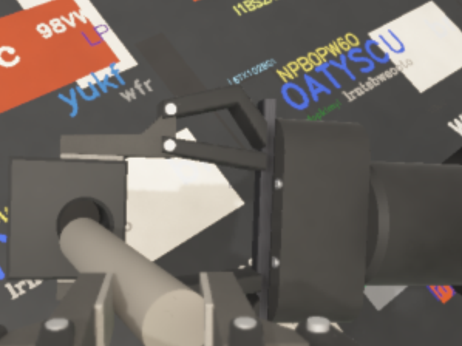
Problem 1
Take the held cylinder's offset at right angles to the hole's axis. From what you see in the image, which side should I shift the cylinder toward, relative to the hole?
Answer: The right

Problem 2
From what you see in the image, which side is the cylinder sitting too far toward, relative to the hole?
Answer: The left

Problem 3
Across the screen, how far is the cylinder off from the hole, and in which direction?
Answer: 1.3 mm to the left

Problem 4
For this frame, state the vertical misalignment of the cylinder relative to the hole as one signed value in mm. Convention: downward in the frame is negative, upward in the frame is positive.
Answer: -5.9 mm

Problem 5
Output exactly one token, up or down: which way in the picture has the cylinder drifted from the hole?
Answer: down

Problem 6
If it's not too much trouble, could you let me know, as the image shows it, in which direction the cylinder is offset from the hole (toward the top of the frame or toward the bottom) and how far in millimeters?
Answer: Toward the bottom of the frame, 5.9 mm

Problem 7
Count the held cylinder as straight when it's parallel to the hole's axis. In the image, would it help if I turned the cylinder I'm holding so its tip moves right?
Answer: Yes

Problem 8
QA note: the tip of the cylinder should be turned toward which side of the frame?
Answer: Right

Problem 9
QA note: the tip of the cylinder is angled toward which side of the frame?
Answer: Left

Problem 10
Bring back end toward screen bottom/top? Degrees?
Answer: Toward screen top, 6.3°

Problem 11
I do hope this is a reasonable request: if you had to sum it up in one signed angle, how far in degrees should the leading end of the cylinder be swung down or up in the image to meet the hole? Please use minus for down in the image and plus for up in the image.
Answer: -6.3°
